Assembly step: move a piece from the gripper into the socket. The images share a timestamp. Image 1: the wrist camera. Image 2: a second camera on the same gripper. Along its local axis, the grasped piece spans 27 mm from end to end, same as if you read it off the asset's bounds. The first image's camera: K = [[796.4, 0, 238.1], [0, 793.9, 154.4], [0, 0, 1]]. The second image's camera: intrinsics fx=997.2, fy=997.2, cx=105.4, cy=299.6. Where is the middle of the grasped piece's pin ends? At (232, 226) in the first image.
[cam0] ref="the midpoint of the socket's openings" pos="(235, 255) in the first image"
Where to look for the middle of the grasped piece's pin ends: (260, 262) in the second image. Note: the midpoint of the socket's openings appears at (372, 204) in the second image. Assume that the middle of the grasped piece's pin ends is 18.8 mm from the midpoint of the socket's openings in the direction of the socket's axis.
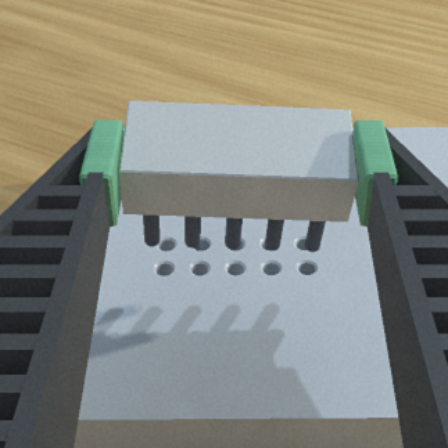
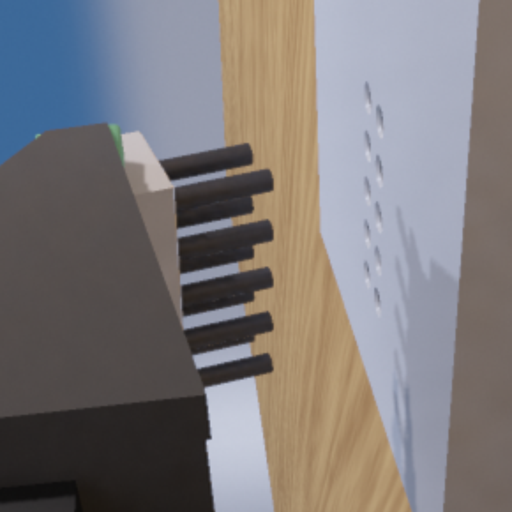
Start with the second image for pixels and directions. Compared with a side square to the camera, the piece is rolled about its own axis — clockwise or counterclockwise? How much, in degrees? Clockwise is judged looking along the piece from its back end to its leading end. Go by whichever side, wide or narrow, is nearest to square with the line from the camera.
Clockwise, 36 degrees

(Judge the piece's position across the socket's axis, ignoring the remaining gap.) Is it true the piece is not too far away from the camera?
Yes

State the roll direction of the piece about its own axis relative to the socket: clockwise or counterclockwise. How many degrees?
0 degrees

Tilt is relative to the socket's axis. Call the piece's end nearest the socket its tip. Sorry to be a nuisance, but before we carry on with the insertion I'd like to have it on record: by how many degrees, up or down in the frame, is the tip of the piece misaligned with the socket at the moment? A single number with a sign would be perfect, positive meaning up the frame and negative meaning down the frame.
+5°

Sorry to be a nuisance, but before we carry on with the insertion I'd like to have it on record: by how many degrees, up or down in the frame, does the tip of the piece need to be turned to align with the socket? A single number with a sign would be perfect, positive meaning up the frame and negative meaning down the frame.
-5°

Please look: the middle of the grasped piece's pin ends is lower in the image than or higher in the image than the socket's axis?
Lower

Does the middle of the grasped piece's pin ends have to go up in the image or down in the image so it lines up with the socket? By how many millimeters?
Up, 6.7 mm

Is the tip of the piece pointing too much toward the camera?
No

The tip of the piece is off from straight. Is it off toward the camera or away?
away

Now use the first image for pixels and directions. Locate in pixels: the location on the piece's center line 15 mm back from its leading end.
(236, 180)

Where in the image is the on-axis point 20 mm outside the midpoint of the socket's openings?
(235, 187)

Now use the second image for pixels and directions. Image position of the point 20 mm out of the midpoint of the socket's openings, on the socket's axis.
(243, 220)

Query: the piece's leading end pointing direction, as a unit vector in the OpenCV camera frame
[0.97, -0.21, 0.13]

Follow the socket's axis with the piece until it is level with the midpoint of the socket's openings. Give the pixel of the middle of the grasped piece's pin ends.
(389, 246)

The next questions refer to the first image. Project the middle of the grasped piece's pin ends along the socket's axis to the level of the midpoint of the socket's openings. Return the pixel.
(233, 291)
